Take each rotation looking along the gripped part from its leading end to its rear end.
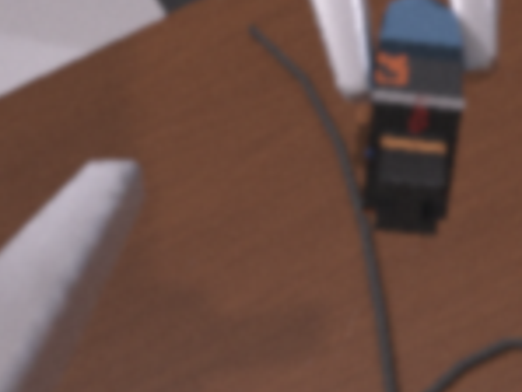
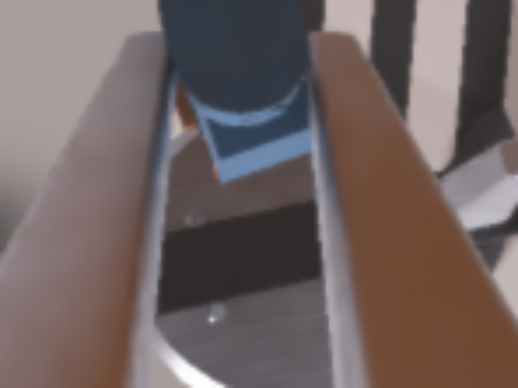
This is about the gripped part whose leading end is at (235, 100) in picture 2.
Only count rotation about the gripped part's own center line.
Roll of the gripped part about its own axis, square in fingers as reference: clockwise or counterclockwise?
clockwise
